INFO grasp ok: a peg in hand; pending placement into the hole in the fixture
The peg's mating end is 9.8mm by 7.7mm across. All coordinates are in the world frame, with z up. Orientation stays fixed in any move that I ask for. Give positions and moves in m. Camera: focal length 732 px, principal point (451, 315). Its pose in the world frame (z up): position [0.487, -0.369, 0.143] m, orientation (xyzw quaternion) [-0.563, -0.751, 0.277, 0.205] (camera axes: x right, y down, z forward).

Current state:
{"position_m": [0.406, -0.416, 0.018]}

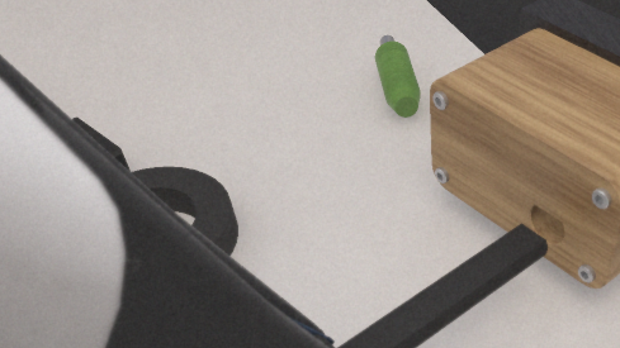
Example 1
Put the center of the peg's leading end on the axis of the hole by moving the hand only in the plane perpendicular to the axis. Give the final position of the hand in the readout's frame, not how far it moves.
[0.405, -0.417, 0.018]
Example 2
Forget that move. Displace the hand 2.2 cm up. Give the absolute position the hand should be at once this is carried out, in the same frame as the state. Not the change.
[0.406, -0.416, 0.040]
